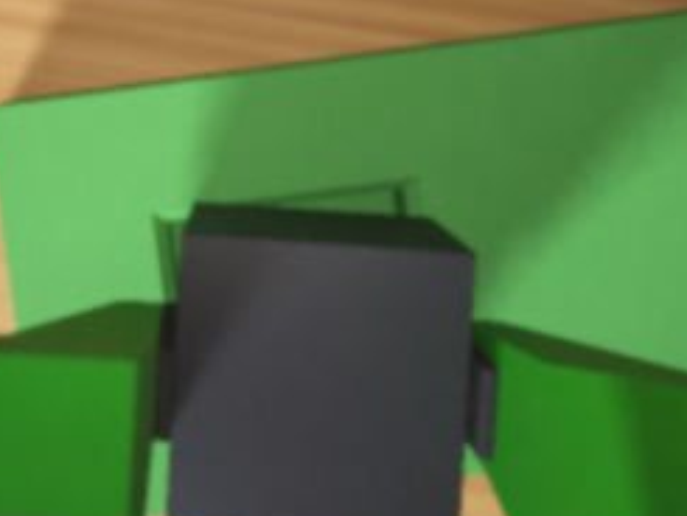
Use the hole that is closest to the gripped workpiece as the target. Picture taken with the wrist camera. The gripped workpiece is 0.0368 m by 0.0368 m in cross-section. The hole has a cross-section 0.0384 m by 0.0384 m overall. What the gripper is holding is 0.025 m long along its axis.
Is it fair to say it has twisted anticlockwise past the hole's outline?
No
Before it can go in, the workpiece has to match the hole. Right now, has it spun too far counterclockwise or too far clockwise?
clockwise
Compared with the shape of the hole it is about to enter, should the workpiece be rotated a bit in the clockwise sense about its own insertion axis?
No
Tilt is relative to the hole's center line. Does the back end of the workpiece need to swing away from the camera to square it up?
Yes
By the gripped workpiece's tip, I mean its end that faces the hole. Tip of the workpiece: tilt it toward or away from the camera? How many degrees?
Toward, 4°
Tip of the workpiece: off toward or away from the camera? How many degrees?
Away, 4°
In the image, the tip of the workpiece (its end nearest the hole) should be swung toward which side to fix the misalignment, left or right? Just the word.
left
